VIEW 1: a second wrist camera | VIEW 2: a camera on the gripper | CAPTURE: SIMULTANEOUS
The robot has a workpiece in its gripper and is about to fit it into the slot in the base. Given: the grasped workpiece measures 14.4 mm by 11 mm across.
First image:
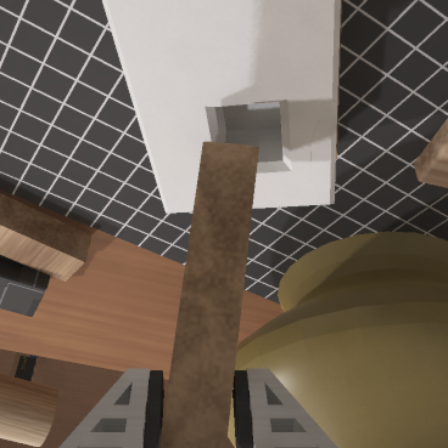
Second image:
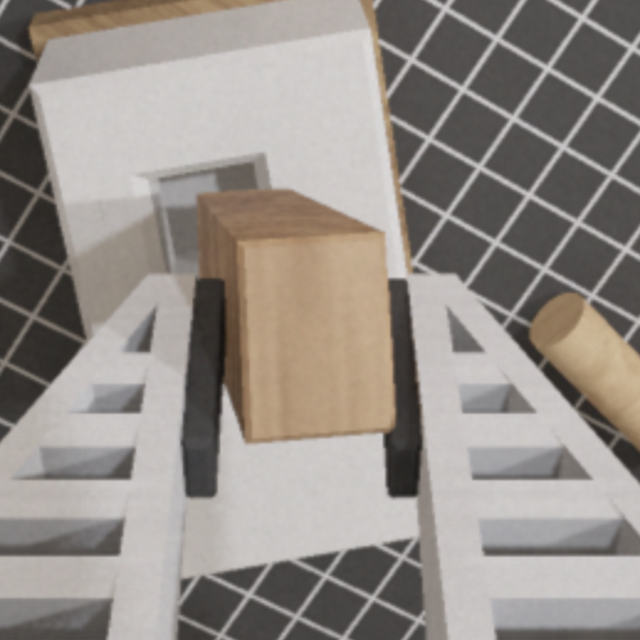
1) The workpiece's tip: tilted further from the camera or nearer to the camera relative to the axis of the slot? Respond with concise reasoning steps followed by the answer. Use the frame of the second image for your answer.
Tip at (244, 251)
50 mm back along its center line: (299, 316)
If it were straight, that would be at (257, 541)
The difference has a component of 196.5 px nearer to the camera
At about 10.79 px/mm, that's 196.5 / 10.79 = 18.2 mm
Its tail end leans asin(18.2 / 50) = 21° that way, so its tip points further from the camera
Answer: Further

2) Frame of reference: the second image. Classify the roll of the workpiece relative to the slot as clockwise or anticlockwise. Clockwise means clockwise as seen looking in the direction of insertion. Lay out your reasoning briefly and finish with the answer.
Across its tip, its midline runs from (202, 253) to (286, 248)
Matched to the slot, that would run from (203, 260) to (286, 242)
So it's rolled about 8° clockwise
Answer: Clockwise

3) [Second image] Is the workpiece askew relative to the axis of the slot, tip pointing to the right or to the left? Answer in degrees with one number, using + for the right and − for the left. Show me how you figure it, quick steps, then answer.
Tip at (244, 251)
50 mm back along its center line: (299, 316)
If it were straight, that would be at (257, 541)
The difference has a component of 45.0 px to the right
At about 12.38 px/mm, that's 45.0 / 12.38 = 3.6 mm
Its tail end leans asin(3.6 / 50) = 4° that way, so its tip points to the left
Answer: -4
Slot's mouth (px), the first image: (250, 140)
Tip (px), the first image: (231, 158)
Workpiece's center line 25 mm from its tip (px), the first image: (216, 274)
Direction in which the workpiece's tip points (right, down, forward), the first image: [0.13, -0.94, 0.31]
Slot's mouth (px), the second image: (212, 237)
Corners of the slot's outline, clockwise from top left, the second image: (146, 185), (253, 167), (275, 287), (171, 305)
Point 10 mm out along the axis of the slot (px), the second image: (211, 276)
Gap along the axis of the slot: 5.1 mm
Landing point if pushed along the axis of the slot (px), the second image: (243, 231)
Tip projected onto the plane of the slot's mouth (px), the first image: (231, 141)

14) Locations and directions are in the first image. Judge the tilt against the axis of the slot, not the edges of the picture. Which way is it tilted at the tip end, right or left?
right
